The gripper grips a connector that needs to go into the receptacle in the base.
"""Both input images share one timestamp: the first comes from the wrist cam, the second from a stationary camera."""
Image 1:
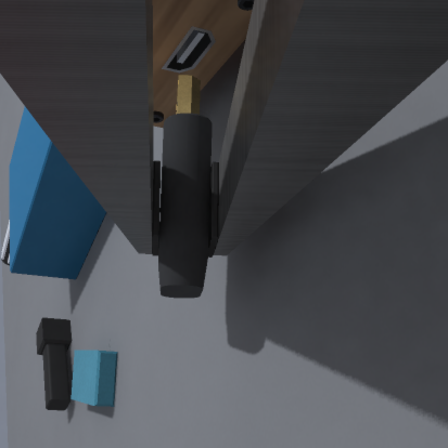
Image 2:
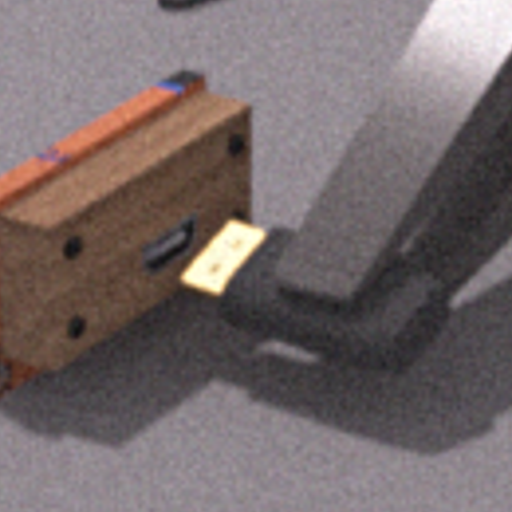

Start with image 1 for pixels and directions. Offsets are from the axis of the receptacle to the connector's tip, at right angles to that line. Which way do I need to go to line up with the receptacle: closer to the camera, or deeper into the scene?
Closer to the camera.
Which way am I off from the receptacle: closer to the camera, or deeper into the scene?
Deeper into the scene.
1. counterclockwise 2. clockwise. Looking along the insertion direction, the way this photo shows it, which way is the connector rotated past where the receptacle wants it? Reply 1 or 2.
1
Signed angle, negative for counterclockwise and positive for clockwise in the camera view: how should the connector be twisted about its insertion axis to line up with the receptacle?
21°
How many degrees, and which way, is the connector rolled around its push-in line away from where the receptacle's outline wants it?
21° counterclockwise.
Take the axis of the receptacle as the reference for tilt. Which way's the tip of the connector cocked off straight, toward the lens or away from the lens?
Toward
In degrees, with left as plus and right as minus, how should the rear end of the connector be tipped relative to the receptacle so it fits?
-2°
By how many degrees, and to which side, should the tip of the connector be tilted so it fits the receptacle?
2° to the left
